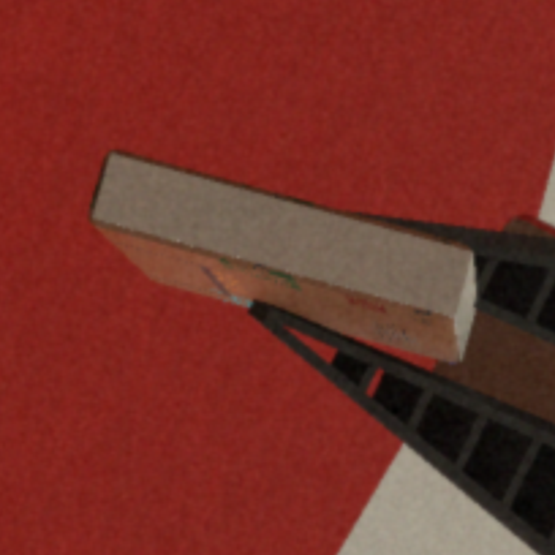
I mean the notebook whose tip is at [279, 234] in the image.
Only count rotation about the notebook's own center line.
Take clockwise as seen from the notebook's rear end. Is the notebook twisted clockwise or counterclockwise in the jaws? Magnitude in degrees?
11 deg clockwise
